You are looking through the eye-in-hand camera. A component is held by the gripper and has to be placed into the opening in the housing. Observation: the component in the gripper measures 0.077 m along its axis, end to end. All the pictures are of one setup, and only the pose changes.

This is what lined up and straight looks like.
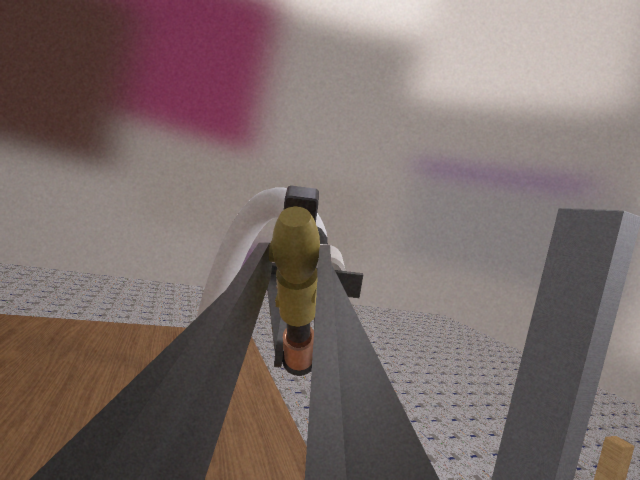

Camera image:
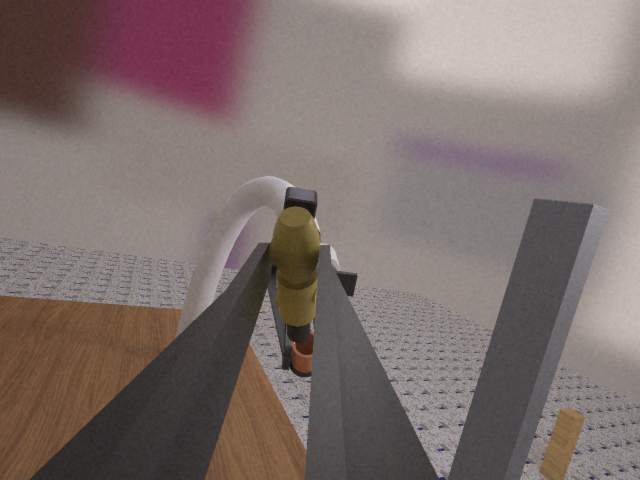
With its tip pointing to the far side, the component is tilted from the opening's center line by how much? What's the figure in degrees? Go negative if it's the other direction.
-4
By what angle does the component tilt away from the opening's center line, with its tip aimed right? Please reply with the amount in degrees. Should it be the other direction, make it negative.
4

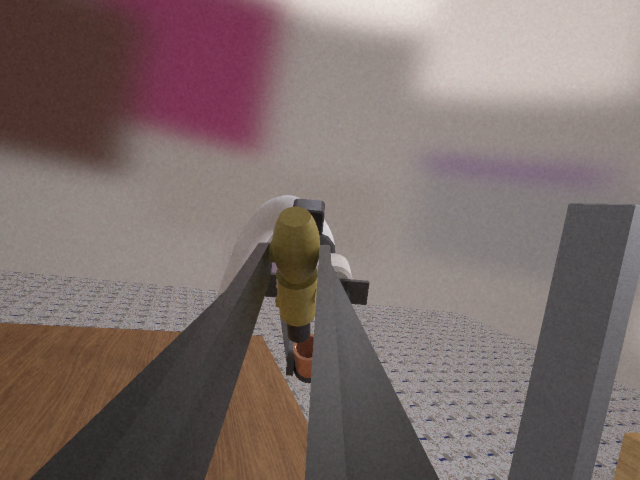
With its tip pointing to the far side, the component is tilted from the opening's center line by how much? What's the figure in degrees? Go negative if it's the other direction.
0
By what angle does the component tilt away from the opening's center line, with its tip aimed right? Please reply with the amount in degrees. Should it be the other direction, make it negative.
-2

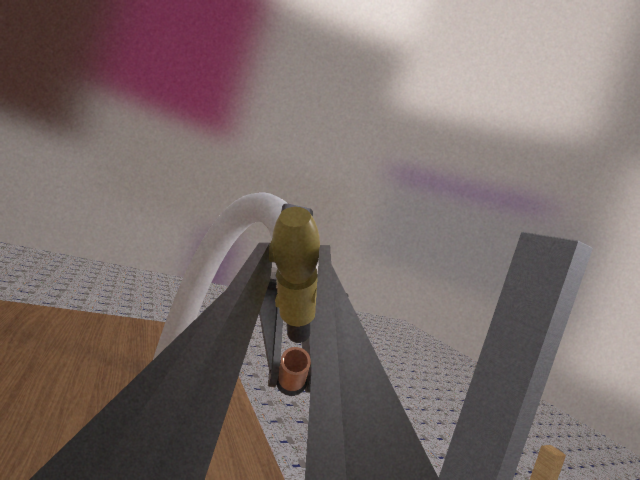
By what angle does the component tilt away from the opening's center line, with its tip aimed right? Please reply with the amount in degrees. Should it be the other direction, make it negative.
7

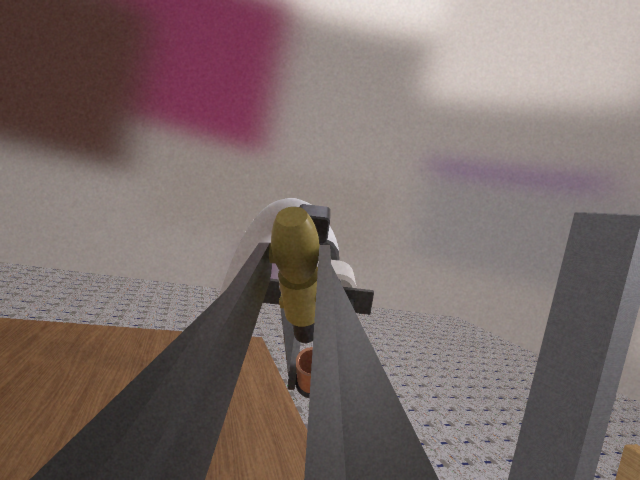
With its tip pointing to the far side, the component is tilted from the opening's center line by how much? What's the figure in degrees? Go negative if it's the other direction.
0
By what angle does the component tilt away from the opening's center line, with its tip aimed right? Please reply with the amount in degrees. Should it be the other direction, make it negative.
2
